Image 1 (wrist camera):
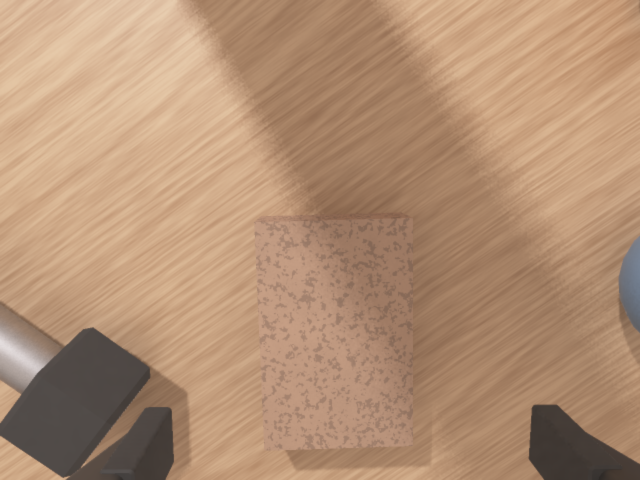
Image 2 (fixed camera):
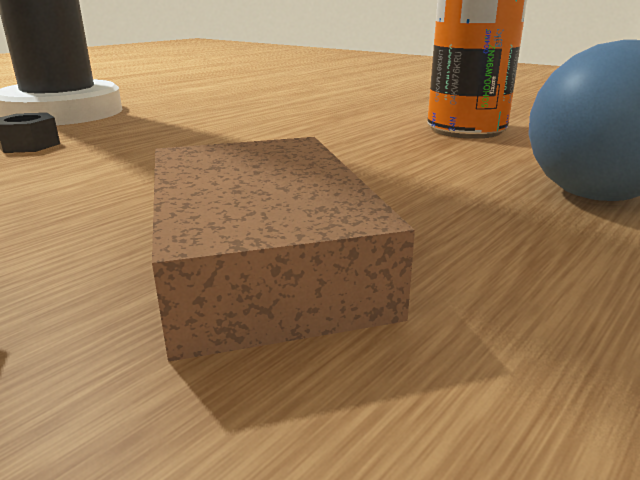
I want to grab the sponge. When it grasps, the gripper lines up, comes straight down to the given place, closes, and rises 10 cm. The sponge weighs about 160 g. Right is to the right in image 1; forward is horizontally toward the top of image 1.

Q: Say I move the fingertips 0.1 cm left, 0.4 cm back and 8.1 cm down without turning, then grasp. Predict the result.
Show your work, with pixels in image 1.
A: Open fingertips: [224, 342] and [442, 341]
Their height above the table: 3.5 cm
Way in: clear.
Between the pads: nothing. They close 0.7 cm short of it.
Answer: The fingers miss it, and close on air.

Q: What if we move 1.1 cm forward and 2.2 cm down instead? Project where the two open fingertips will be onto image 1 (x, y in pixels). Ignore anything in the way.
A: [192, 360] and [499, 358]

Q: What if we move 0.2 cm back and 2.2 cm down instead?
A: [194, 402] and [497, 400]

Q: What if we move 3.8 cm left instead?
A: [25, 436] and [384, 433]

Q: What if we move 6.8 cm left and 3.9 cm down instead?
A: [1, 375] and [278, 373]

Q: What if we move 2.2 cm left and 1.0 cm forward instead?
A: [86, 399] and [448, 397]
